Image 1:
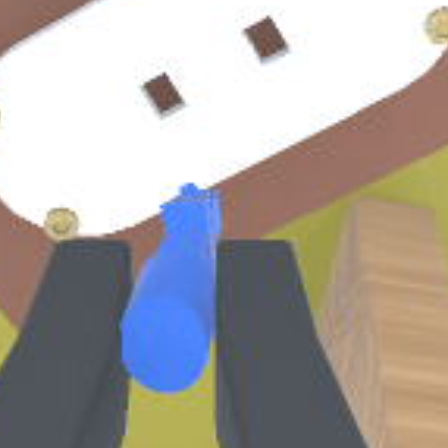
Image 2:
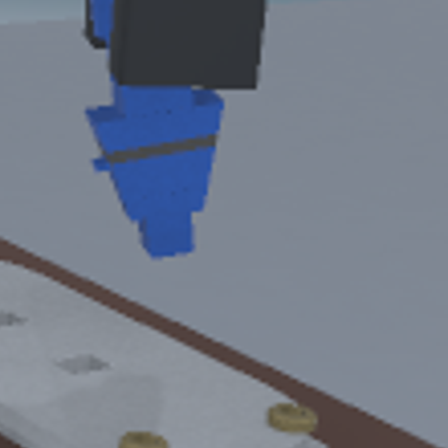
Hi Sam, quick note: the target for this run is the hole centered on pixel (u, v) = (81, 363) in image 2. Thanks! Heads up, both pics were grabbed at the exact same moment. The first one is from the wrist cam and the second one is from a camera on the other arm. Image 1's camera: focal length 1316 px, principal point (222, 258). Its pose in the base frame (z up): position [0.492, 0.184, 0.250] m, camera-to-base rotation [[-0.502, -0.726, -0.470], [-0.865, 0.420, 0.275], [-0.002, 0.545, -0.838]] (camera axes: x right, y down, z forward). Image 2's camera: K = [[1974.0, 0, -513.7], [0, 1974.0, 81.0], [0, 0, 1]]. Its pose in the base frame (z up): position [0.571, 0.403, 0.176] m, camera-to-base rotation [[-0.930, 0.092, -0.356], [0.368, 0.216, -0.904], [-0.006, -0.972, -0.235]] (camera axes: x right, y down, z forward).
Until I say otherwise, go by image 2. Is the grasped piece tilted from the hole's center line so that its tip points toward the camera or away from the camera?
Away
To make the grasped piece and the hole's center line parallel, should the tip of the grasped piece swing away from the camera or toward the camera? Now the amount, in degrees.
Toward, 7°
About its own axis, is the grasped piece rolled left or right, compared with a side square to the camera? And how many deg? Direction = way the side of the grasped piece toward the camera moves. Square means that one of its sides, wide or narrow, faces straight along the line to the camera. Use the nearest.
Unclear from this view: probably between 17° left and 23° right. A closer look or another angle would help.
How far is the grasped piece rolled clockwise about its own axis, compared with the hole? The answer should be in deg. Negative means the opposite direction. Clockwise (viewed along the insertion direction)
23
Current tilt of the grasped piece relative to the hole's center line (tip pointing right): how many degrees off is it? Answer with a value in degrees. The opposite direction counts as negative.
9
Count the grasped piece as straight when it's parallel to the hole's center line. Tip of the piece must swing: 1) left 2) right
1
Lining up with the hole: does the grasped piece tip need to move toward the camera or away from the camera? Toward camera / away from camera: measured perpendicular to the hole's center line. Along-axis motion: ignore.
Toward
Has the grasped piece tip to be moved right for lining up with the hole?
No
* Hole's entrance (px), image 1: (162, 97)
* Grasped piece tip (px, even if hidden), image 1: (205, 206)
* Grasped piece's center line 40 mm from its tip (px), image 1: (163, 344)
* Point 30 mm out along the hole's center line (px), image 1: (152, 213)
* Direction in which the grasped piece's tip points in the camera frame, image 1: [0.10, -0.39, 0.92]
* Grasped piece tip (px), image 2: (167, 250)
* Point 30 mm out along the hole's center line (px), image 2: (99, 111)
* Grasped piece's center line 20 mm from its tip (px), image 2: (151, 89)
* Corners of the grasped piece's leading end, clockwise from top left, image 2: (144, 248), (183, 242), (192, 252), (152, 259)
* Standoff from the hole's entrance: 0.0122 m
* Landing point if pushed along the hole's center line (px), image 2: (160, 349)
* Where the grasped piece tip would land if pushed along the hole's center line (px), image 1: (206, 161)
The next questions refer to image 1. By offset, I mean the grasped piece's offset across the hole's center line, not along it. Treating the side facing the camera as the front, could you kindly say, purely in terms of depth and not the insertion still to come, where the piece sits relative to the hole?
Behind it
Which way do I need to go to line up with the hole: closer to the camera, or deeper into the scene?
Closer to the camera.
